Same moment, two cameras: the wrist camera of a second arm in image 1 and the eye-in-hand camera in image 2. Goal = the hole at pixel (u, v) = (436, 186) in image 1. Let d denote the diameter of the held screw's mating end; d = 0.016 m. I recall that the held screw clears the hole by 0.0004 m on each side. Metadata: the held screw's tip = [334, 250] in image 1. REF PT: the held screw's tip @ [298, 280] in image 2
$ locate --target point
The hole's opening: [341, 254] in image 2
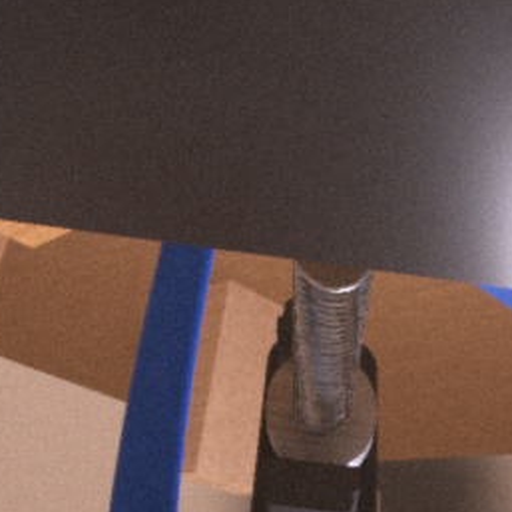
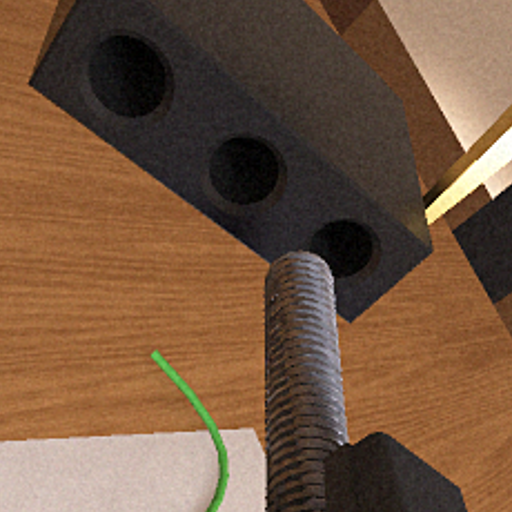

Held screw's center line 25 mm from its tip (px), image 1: [329, 309]
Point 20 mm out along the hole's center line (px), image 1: [423, 246]
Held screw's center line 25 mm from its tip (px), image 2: [301, 349]
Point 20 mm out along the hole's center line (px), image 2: [345, 303]
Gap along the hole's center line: 25.3 mm
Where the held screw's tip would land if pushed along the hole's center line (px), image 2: [296, 217]
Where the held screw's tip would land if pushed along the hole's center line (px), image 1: [337, 176]

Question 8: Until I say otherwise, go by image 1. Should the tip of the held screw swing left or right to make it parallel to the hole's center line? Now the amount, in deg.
1° left

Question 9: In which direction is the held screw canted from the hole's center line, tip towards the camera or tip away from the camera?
Away

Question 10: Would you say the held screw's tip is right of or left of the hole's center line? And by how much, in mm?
15.9 mm left

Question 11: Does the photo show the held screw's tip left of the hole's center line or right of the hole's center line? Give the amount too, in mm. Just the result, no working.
15.9 mm left

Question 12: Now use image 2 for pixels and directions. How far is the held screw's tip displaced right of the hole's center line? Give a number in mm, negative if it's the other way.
-10.8

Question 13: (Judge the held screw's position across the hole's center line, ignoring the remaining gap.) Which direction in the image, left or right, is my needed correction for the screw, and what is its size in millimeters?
Right, 10.8 mm

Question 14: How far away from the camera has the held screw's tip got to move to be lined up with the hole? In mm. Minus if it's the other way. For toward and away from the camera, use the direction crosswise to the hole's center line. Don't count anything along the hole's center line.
11.8

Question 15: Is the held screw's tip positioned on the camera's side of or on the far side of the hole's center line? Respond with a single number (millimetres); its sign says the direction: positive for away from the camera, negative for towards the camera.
-11.8
